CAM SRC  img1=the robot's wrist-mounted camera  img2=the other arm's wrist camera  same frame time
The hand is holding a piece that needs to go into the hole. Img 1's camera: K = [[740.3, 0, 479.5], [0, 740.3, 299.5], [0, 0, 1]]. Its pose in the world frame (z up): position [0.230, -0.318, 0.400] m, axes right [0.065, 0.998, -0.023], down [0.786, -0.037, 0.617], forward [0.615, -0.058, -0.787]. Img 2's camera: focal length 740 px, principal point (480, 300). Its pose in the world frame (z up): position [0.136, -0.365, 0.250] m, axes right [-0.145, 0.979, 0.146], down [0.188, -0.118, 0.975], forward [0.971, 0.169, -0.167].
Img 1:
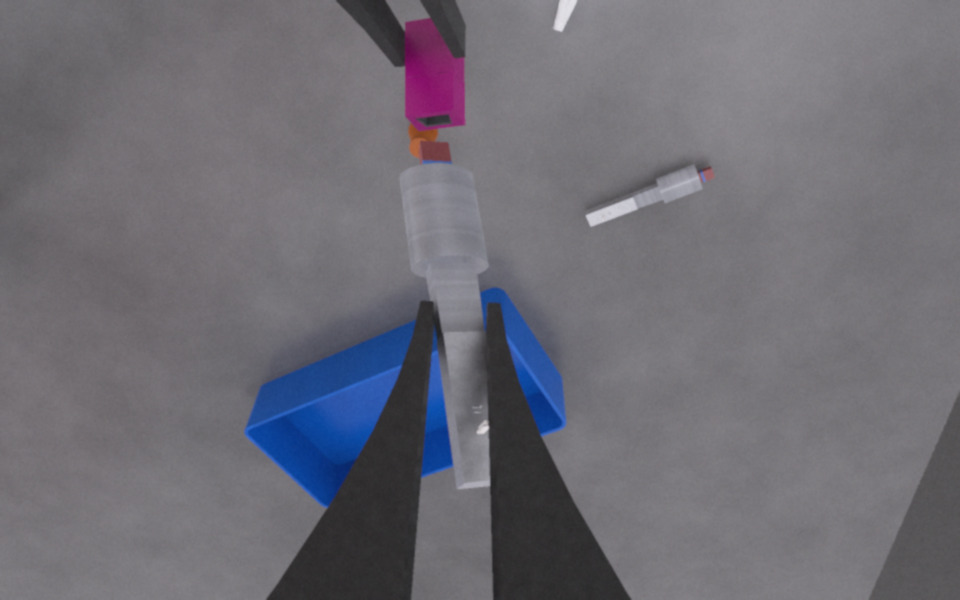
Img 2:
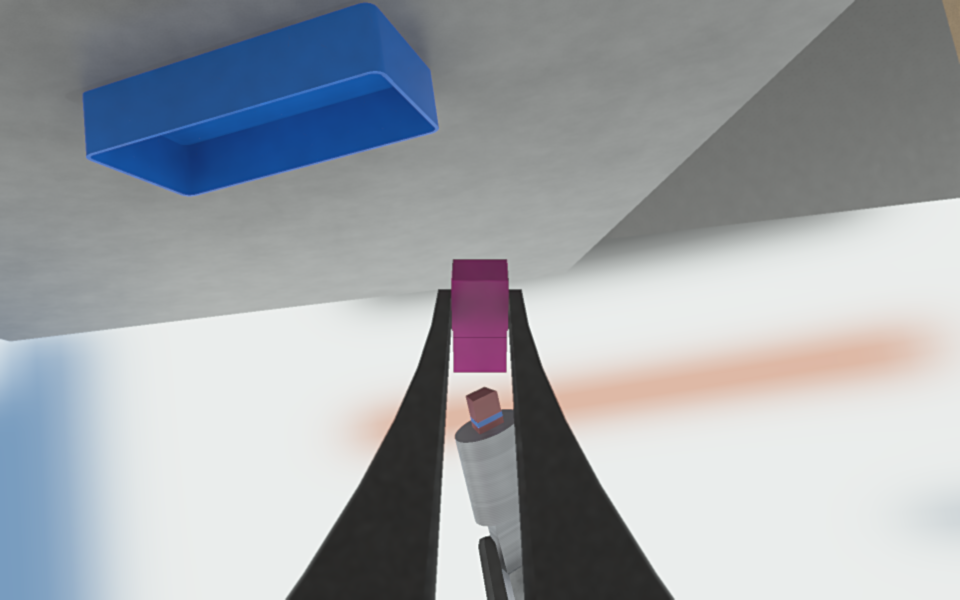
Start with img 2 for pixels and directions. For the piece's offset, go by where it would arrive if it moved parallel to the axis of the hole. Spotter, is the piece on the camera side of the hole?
Yes
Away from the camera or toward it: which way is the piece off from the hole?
toward
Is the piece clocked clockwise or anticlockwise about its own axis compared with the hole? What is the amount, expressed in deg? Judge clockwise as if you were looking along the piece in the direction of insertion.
clockwise, 34 degrees
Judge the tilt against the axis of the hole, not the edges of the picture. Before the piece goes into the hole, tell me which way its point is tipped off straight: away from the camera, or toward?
Away
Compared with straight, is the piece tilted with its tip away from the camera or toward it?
It's tilted with its tip away from the camera.
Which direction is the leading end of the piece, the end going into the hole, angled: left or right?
left
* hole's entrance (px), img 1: (435, 120)
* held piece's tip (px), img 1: (432, 146)
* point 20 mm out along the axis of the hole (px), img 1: (436, 202)
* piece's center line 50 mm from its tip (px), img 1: (462, 345)
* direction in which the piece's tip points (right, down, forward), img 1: [-0.15, -0.90, 0.41]
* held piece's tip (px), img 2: (479, 393)
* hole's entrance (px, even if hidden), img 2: (480, 360)
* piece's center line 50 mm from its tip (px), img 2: (518, 566)
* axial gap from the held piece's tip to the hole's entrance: 7 mm
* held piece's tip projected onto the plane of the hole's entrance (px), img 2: (479, 367)
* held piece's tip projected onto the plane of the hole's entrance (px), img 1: (431, 116)
